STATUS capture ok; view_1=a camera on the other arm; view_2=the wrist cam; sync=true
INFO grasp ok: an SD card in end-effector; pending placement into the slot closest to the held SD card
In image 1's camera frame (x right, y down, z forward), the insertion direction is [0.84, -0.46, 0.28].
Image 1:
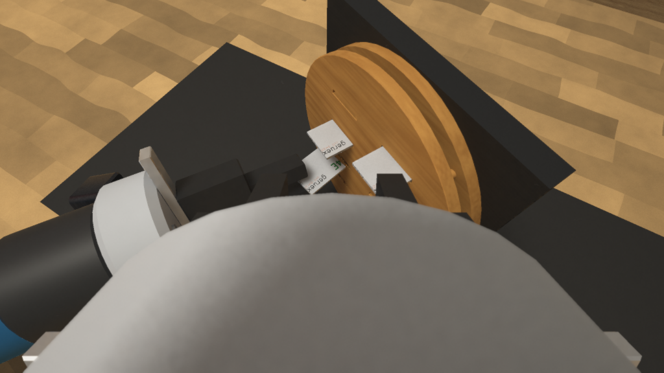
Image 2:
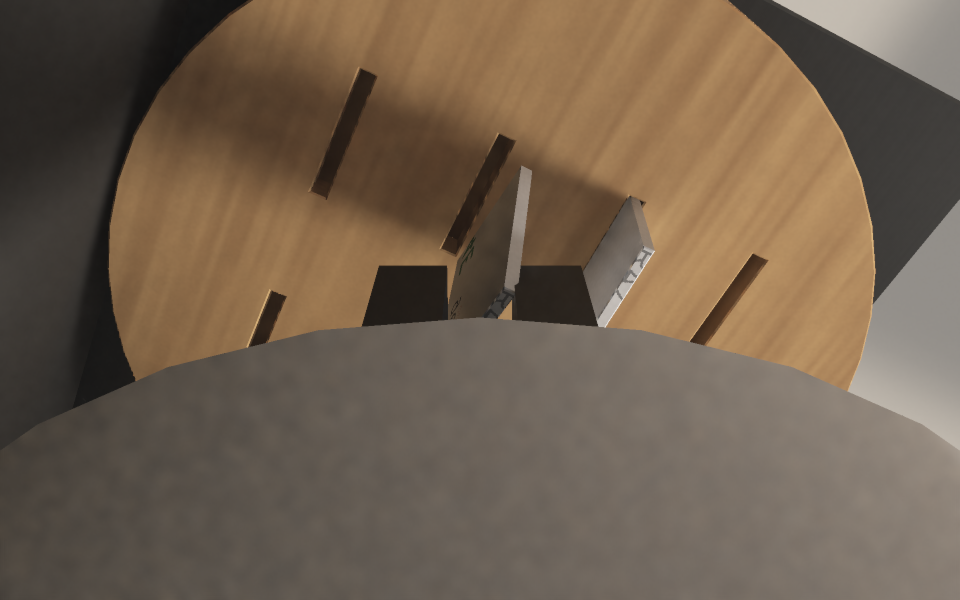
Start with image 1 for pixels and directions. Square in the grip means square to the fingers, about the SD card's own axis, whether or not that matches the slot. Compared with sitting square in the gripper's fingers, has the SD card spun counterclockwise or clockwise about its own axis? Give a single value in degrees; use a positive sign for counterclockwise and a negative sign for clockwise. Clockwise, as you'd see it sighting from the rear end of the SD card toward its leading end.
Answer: -28
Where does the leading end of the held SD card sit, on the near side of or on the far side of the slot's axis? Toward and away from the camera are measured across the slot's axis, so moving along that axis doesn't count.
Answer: Near side
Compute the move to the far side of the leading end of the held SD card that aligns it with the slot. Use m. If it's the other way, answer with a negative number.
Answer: 0.003
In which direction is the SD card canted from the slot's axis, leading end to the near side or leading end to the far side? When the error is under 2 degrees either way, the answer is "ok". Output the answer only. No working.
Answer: Far side
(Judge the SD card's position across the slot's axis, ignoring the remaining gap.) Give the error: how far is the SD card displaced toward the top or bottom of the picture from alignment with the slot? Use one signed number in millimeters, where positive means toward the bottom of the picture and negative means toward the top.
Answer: -2 mm
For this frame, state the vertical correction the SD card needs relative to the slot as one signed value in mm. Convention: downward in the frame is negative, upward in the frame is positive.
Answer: -2 mm
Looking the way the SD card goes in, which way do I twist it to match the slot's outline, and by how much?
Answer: Counterclockwise, 3°
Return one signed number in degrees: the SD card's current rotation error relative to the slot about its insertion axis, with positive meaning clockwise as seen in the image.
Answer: 3
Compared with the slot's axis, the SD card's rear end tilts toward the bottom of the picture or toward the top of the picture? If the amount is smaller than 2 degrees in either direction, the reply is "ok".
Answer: Down
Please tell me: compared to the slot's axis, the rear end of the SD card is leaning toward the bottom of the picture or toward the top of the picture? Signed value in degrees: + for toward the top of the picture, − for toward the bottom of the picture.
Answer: -10
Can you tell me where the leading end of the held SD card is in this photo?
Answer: (333, 156)
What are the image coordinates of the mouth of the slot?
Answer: (340, 155)
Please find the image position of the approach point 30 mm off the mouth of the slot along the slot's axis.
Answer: (304, 174)
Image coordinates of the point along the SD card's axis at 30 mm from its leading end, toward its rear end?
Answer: (302, 181)
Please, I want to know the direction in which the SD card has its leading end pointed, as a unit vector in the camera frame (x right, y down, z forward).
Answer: [0.71, -0.60, 0.37]
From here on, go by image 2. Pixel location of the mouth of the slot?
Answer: (476, 197)
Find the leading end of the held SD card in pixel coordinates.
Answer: (493, 217)
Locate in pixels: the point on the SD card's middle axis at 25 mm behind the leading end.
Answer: (476, 311)
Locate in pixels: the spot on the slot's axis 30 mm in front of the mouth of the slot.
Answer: (466, 274)
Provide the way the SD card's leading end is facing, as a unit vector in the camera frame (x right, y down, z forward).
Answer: [0.11, -0.65, 0.75]
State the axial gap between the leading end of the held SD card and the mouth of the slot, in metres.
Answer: 0.006 m
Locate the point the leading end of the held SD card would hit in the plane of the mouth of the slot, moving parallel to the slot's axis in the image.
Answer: (494, 204)
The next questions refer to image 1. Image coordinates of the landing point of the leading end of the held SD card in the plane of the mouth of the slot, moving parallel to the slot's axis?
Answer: (340, 152)
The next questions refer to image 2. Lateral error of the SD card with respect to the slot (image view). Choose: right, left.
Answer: Right
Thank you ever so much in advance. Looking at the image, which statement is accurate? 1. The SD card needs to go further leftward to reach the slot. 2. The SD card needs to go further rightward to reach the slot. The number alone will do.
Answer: 1
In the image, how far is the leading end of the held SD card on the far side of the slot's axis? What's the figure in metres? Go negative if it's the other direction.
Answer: 0.001
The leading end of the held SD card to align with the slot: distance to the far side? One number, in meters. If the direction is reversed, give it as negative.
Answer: -0.001
